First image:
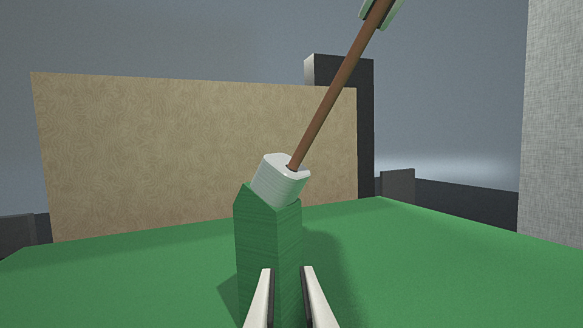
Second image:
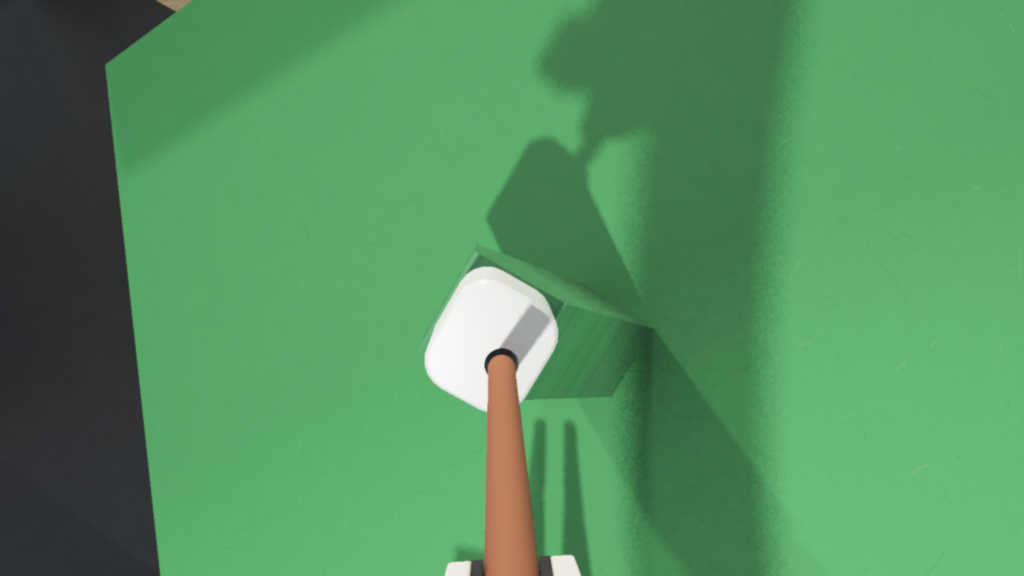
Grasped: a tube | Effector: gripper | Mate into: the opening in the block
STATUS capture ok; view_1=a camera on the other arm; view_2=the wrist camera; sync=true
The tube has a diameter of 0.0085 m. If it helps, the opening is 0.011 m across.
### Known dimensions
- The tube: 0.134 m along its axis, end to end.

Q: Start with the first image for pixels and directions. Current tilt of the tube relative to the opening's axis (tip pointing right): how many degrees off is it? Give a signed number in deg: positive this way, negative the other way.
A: 0
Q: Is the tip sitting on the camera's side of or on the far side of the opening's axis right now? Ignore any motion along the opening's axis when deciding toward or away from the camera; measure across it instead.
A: camera's side
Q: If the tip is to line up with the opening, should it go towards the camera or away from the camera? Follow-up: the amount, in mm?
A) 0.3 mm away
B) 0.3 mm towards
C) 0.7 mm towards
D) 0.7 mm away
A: D
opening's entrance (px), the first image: (291, 168)
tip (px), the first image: (292, 167)
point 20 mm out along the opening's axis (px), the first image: (303, 146)
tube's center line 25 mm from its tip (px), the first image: (307, 139)
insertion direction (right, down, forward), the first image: [-0.45, 0.82, 0.36]
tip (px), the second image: (501, 368)
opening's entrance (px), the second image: (501, 365)
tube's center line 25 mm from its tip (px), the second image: (502, 394)
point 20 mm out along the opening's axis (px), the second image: (502, 385)
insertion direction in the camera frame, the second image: [-0.04, -0.16, 0.99]
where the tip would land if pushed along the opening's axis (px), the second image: (501, 367)
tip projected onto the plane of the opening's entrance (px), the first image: (291, 168)
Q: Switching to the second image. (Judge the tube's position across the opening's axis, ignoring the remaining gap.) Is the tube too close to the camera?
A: No.
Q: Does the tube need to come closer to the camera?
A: Yes.
